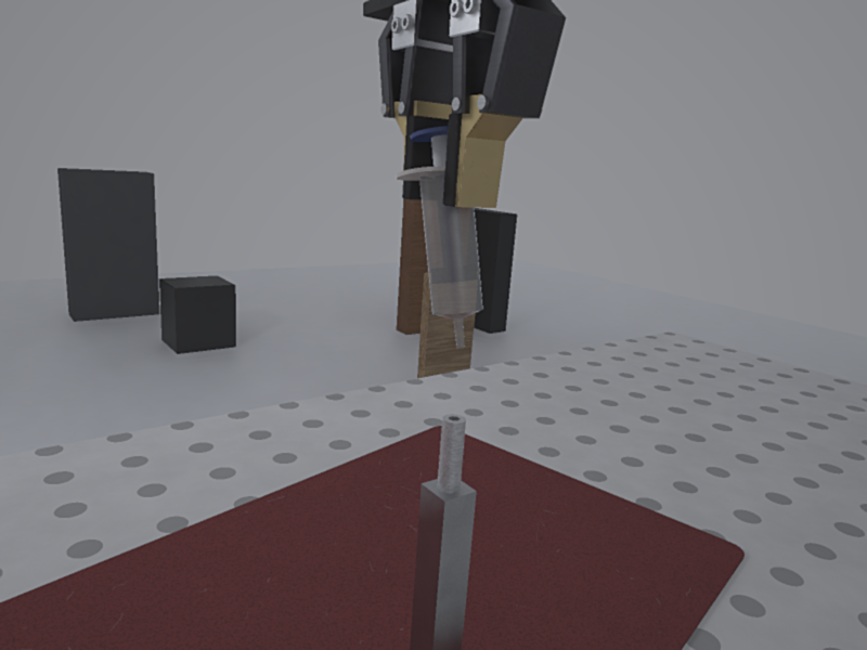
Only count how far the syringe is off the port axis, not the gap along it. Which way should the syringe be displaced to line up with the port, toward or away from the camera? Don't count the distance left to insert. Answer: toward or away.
away

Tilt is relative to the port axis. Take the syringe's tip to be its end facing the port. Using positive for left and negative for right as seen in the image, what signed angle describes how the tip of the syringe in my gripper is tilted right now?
-10°

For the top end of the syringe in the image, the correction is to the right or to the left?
right

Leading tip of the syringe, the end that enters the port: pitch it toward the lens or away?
Away

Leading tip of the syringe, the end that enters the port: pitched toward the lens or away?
Toward the lens

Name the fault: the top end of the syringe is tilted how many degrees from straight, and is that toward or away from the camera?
8 degrees away from the camera
